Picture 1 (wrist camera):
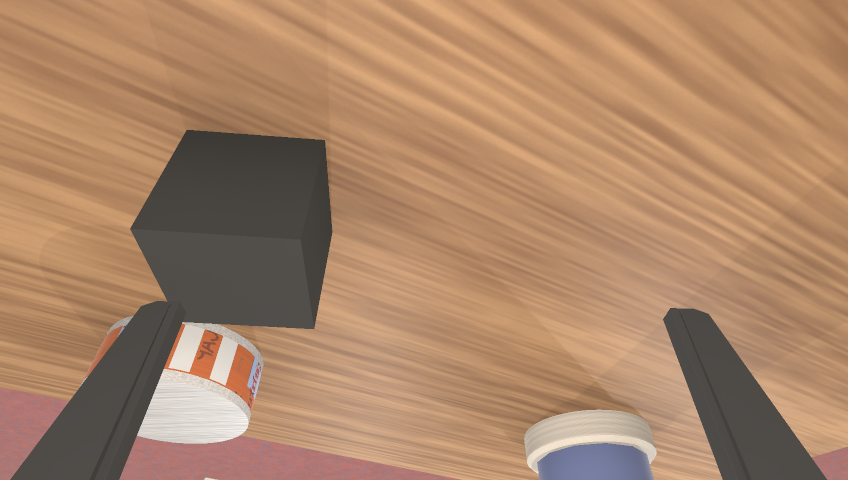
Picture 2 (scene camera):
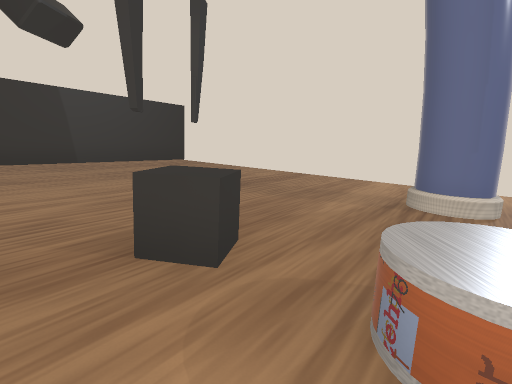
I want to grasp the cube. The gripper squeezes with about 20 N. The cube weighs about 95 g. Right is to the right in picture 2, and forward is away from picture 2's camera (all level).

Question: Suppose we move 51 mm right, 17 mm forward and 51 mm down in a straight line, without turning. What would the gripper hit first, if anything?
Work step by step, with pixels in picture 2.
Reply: Path of the gripper's tip: (172, 118) to (237, 183)
Height above the table: 80 mm to 29 mm
After 49 mm, a finger hits the cube at (196, 167).
Answer: The cube
